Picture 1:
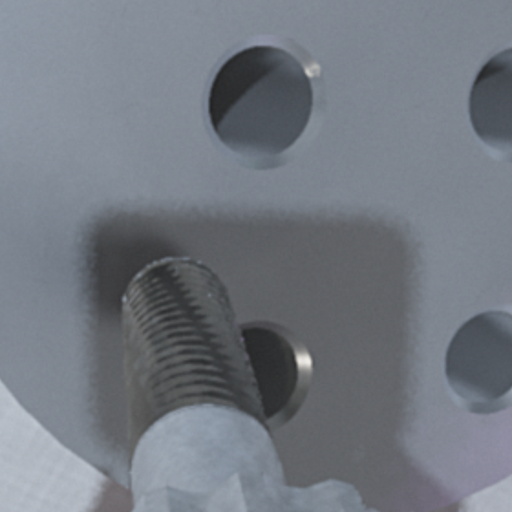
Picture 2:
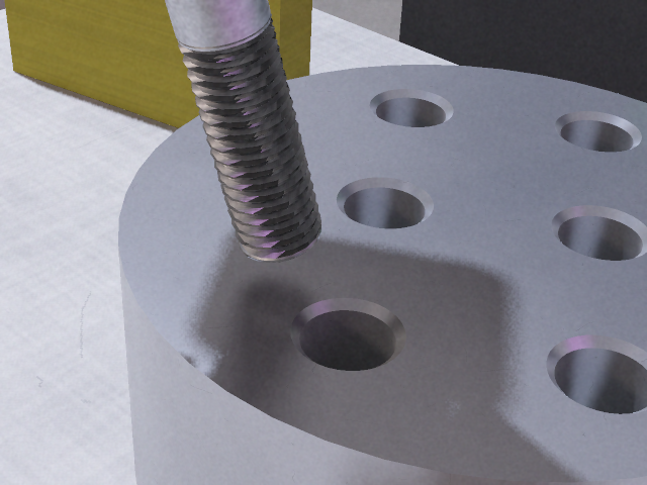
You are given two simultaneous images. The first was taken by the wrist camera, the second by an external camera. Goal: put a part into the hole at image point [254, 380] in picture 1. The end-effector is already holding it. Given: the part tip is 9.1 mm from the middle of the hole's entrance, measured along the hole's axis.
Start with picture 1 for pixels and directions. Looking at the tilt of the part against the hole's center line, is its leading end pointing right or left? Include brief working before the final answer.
Leading end at (175, 305)
50 mm back along its center line: (201, 451)
If it were straight, that would be at (279, 406)
The difference has a component of 73.3 px left
At about 7.01 px/mm, that's 73.3 / 7.01 = 10.5 mm
Its tail end leans asin(10.5 / 50) = 12° that way, so its leading end points right
=> right
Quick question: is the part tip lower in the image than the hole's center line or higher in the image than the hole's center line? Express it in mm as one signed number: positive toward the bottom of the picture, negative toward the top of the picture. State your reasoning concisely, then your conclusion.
Leading end at (175, 305), hole at (254, 380)
Gap along the axis ≈ 9.1 mm
Pushed straight in, it lands at (162, 292)
Its miss has a component of 95.3 px toward the top of the picture
Scale that way ≈ 4.84 px/mm
Offset = 95.3 / 4.84 = 19.7 mm
=> -19.7
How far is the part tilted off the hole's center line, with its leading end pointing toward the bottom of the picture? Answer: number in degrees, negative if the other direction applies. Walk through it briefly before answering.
Leading end at (175, 305)
50 mm back along its center line: (201, 451)
If it were straight, that would be at (279, 406)
The difference has a component of 41.5 px toward the bottom of the picture
At about 6.85 px/mm, that's 41.5 / 6.85 = 6.1 mm
Its tail end leans asin(6.1 / 50) = 7° that way, so its leading end points toward the top of the picture
=> -7
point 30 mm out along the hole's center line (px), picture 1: (315, 439)
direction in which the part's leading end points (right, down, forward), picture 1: [-0.05, -0.37, 0.93]
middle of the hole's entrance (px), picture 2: (348, 332)
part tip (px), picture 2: (281, 236)
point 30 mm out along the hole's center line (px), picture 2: (356, 216)
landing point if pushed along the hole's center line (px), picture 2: (280, 269)
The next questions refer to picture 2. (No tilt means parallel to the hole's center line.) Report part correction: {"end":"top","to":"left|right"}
{"end":"top","to":"right"}
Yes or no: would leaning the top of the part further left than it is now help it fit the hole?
no
